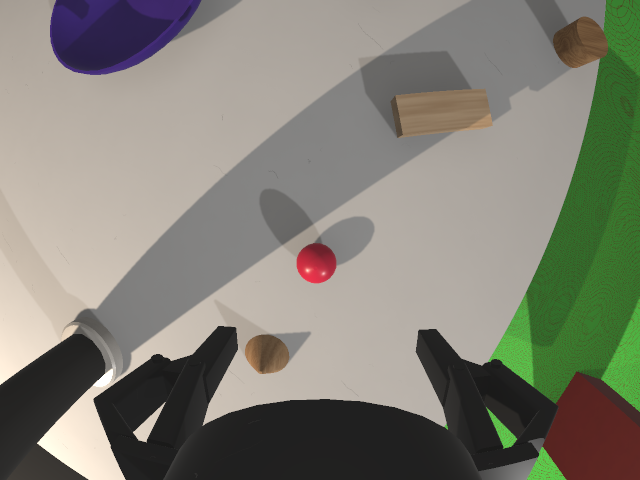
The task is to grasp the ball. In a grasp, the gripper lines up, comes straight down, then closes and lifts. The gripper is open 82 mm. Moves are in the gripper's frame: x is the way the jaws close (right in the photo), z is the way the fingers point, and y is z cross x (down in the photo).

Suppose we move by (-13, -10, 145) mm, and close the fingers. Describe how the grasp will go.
It's held firmly, and lifts cleanly.

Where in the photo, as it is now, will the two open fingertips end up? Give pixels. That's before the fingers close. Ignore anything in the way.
(266, 252) and (361, 253)

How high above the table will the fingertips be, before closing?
19 mm

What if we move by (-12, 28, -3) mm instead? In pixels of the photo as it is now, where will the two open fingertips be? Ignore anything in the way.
(217, 388) and (385, 395)

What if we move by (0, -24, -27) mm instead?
(213, 312) and (441, 315)
